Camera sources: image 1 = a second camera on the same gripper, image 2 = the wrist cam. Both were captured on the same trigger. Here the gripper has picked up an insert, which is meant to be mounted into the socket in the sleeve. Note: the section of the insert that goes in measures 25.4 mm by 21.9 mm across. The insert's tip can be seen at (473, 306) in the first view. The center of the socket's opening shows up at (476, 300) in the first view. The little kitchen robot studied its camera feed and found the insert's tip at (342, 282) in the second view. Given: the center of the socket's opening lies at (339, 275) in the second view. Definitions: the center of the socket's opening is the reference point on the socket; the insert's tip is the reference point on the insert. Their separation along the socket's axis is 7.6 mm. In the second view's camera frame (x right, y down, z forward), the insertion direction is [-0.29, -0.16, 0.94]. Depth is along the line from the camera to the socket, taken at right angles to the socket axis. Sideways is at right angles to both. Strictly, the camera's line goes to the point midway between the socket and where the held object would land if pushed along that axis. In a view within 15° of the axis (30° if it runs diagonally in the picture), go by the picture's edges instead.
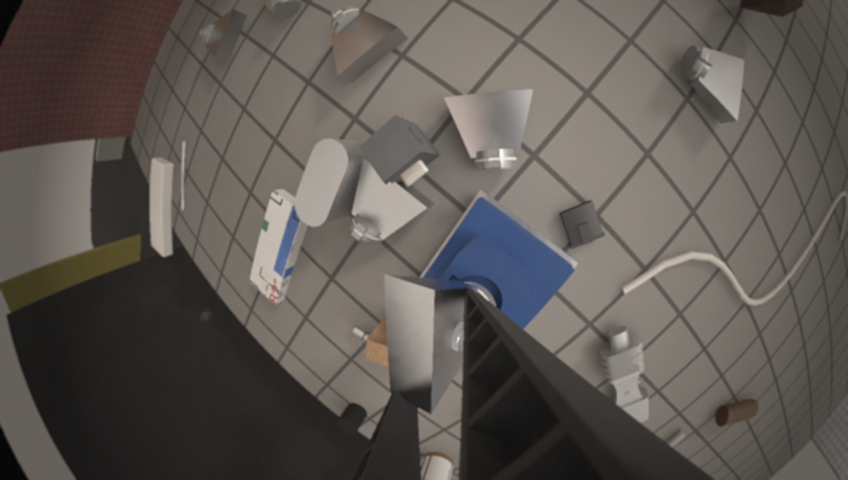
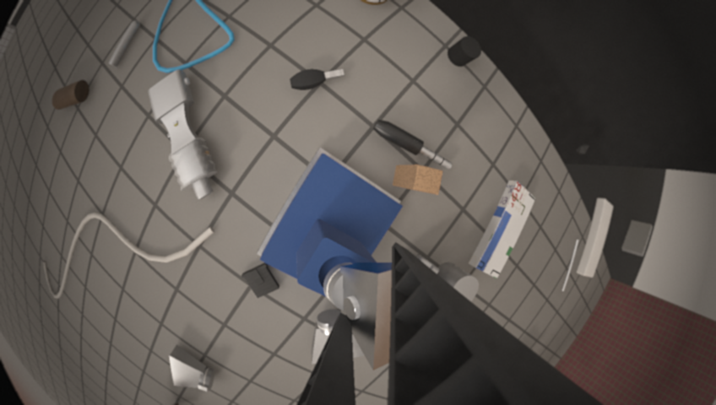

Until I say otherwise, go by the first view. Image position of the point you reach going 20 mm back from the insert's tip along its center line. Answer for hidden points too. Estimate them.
(445, 326)
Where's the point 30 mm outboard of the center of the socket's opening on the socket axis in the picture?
(460, 333)
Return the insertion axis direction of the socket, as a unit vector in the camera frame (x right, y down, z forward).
[0.29, -0.17, 0.94]
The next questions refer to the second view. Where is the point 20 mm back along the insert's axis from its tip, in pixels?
(365, 299)
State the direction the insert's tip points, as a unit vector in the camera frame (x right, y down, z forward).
[-0.58, -0.13, 0.80]
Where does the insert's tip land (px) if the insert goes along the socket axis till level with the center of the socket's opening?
(339, 275)
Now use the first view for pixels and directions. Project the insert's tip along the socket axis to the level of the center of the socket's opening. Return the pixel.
(476, 299)
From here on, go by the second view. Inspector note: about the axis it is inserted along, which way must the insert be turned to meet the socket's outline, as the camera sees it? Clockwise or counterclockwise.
clockwise
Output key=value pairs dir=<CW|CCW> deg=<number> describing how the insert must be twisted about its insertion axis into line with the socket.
dir=CW deg=32
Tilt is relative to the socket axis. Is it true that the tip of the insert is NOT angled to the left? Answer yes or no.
no
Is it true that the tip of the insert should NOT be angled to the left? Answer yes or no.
yes
